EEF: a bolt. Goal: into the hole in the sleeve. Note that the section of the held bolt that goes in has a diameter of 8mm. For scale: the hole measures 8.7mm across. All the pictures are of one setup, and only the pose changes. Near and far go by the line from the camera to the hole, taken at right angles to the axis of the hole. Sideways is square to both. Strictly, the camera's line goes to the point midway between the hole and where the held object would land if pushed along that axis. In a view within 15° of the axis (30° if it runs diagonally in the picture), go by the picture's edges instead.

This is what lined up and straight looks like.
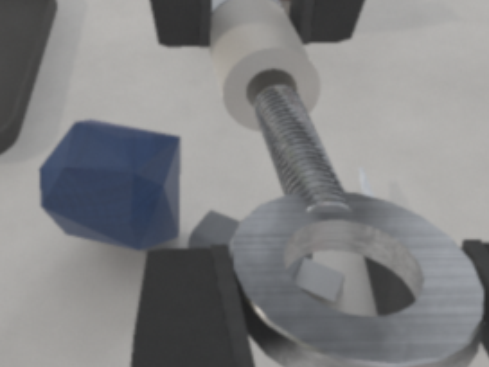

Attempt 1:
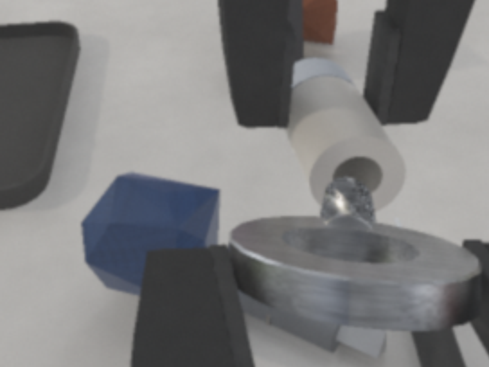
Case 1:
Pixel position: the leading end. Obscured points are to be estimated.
x=347, y=200
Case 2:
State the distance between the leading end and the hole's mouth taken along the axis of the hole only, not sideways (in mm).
6.1

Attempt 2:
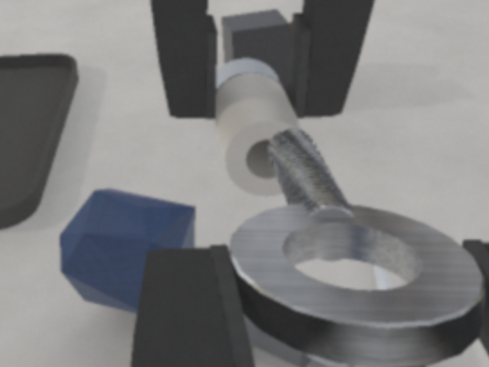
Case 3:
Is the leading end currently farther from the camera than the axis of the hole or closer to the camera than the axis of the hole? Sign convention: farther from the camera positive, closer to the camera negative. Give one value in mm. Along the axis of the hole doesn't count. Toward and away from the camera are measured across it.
-10.5
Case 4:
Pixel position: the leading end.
x=291, y=149
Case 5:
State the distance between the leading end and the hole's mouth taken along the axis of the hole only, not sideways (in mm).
16.4

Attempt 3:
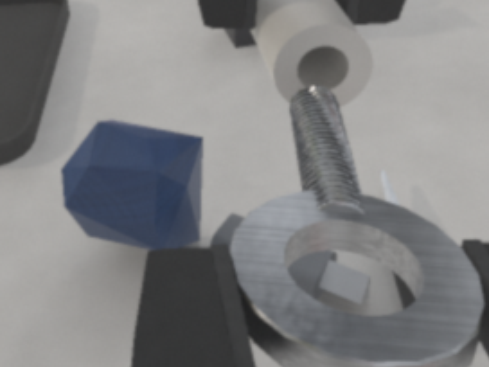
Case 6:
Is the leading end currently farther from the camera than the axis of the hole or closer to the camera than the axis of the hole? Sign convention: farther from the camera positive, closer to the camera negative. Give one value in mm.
2.2
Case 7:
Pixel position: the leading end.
x=313, y=105
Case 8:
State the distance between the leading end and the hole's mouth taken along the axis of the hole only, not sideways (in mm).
5.1

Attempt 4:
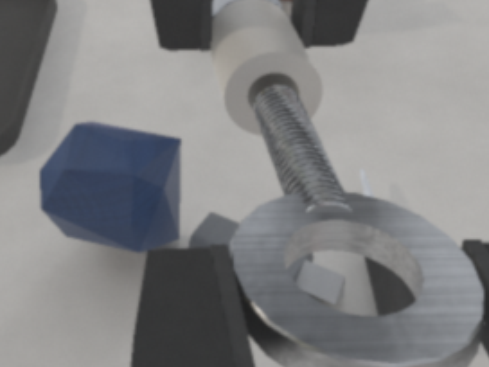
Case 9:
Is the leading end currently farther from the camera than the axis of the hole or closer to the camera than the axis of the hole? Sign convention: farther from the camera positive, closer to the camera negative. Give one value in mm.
-0.3
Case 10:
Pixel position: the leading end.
x=276, y=104
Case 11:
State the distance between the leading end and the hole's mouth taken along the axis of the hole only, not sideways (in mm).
3.5
